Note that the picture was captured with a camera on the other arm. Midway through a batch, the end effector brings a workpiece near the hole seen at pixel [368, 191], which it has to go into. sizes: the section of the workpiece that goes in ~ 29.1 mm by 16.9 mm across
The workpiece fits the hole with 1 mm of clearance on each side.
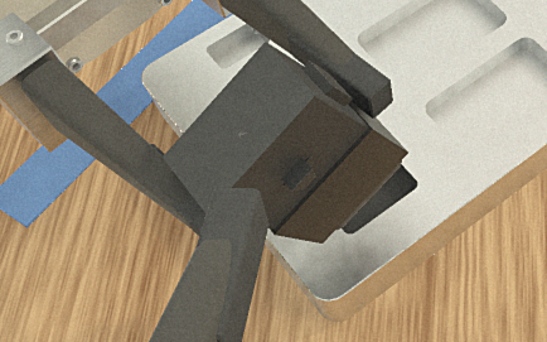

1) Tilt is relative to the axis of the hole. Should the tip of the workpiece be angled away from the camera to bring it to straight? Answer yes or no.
no

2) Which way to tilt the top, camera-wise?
Away from the camera.

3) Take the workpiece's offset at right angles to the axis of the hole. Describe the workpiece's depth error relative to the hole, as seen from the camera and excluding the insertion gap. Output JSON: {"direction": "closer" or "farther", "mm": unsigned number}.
{"direction": "closer", "mm": 14.2}

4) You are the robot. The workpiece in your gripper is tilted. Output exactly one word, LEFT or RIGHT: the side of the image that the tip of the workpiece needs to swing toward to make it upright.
LEFT

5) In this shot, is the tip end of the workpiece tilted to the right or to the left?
It's tilted to the right.

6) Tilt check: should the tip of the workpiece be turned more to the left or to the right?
left

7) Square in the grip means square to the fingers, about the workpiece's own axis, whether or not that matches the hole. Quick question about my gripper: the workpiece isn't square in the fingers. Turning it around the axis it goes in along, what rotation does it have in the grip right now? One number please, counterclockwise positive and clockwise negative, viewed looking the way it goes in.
-9.6°

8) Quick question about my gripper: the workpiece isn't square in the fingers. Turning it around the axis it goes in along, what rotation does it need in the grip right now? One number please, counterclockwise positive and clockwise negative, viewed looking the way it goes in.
9.6°

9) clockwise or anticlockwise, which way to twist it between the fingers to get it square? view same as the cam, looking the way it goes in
anticlockwise

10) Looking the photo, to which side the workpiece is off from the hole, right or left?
Left
